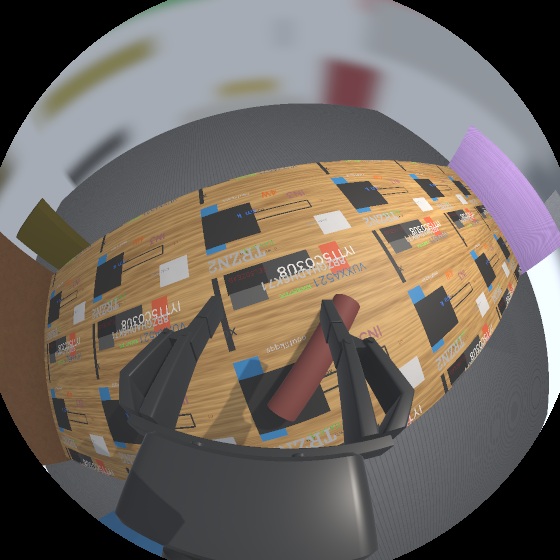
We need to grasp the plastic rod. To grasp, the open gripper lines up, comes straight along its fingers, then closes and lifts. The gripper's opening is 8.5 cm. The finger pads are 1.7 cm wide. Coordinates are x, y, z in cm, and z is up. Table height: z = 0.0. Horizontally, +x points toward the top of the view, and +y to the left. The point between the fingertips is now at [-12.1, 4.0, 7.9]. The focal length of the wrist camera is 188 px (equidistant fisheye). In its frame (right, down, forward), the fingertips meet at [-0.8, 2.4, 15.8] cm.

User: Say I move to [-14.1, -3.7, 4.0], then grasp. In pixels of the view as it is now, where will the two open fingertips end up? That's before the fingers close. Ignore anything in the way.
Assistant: [306, 335] and [380, 333]

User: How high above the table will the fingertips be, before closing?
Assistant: 4.0 cm

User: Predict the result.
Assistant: It slips out as the fingers close.
